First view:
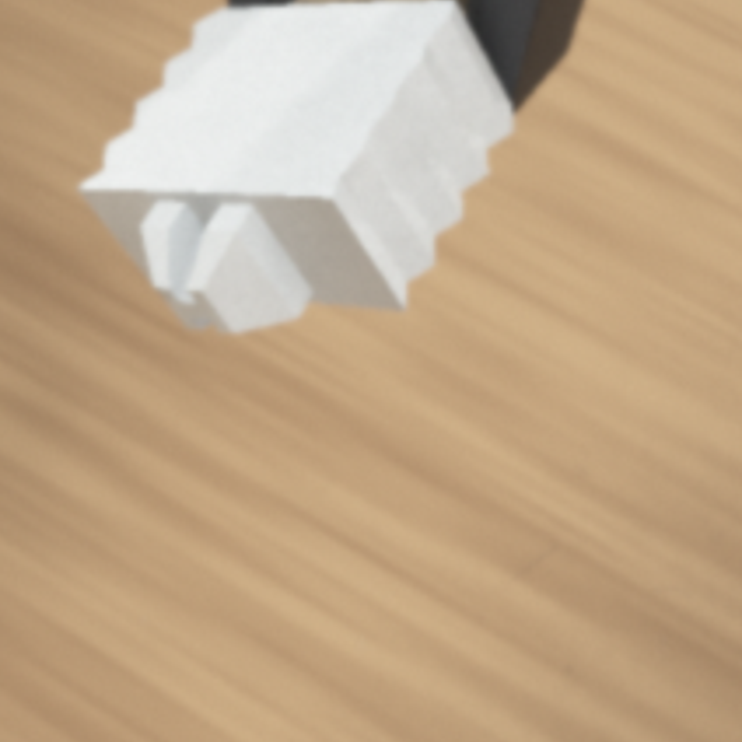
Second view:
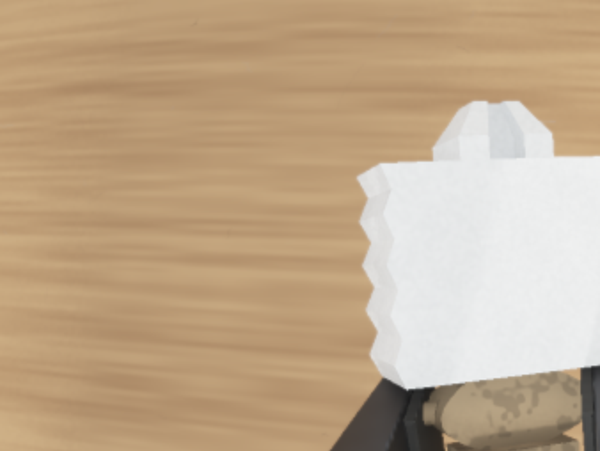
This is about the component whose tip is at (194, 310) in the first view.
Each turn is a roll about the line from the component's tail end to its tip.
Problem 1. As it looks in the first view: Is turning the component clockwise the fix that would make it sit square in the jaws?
Yes
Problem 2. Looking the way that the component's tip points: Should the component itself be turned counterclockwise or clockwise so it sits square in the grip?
Counterclockwise
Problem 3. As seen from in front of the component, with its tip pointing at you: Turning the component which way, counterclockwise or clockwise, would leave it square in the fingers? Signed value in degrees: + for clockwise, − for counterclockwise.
+25
